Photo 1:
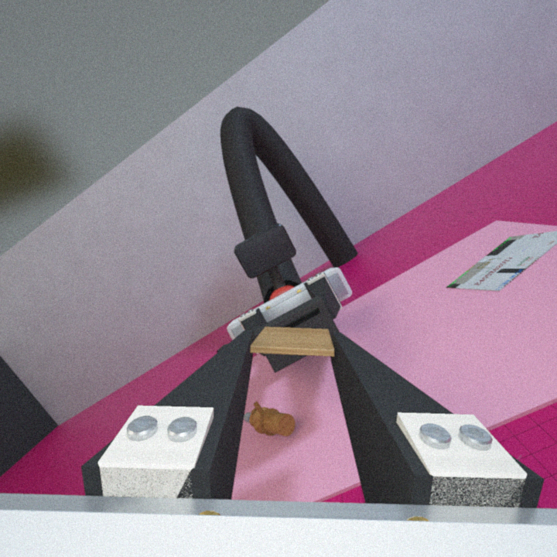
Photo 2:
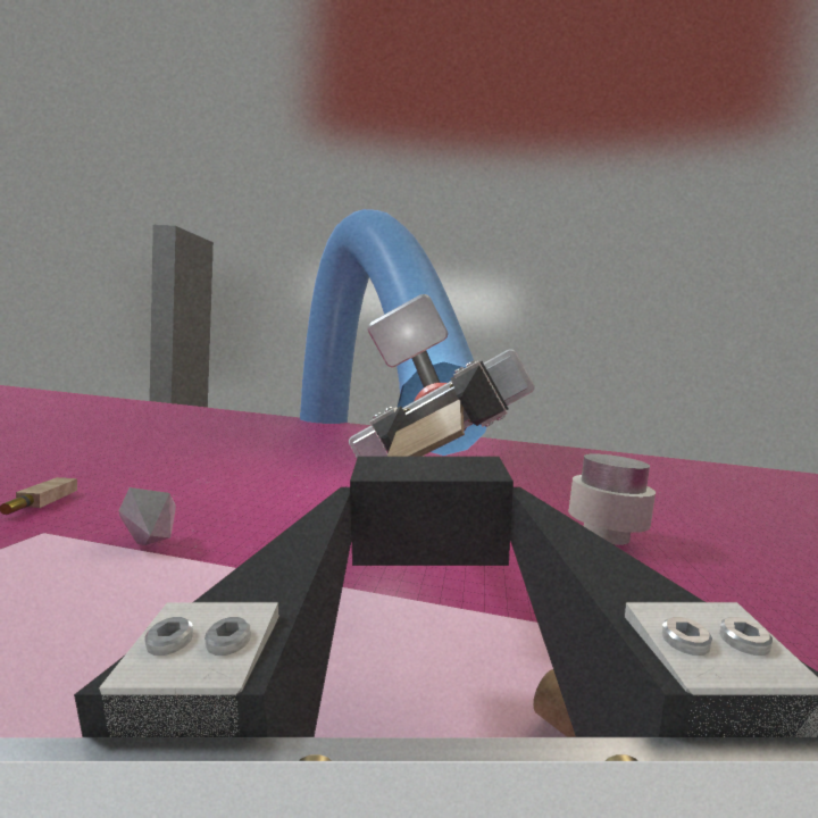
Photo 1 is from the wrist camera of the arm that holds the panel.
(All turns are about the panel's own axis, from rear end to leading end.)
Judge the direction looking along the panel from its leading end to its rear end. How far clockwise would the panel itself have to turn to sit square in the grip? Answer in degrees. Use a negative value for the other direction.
0
